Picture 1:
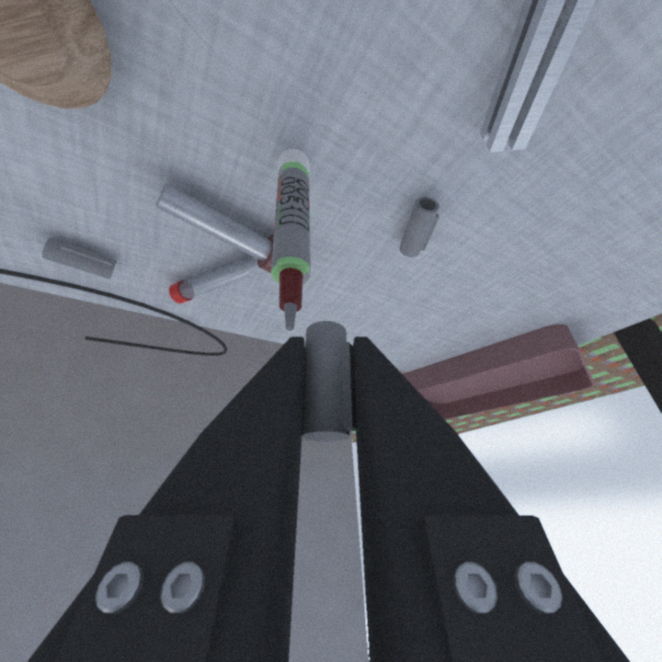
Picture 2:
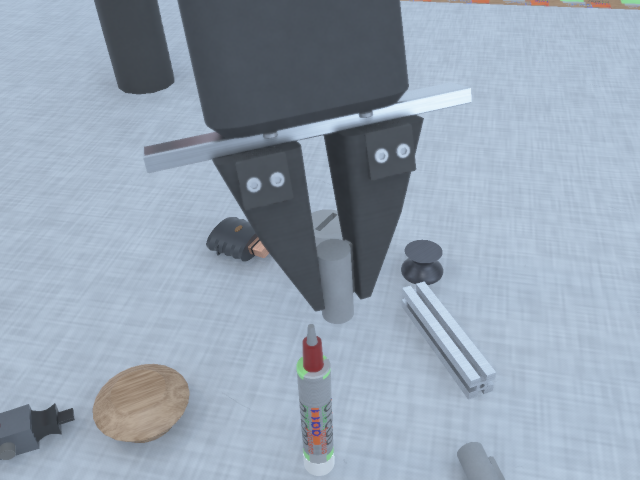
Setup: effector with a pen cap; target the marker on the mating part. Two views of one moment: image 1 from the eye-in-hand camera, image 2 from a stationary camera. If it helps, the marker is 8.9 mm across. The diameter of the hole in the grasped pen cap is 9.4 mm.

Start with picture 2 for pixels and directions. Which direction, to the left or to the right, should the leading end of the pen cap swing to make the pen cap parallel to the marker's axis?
Left
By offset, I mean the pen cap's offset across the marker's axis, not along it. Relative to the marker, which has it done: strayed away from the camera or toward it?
away
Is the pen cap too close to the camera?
No.
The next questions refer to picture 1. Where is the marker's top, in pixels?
[289, 328]
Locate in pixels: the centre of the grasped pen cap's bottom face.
[326, 331]
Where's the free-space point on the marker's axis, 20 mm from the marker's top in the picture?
[288, 386]
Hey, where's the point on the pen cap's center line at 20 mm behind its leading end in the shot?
[325, 390]
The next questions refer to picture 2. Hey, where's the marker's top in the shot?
[311, 326]
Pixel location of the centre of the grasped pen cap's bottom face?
[338, 313]
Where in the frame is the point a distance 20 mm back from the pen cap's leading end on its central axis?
[335, 276]
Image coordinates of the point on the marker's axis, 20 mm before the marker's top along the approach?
[308, 288]
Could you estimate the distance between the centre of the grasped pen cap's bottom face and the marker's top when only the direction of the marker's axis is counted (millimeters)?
2.2
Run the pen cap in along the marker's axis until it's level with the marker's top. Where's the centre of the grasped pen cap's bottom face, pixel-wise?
[338, 316]
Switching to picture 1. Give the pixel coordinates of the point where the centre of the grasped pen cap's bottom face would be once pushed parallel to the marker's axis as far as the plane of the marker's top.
[325, 325]
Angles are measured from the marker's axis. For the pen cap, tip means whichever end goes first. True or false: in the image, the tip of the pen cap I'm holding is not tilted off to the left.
True
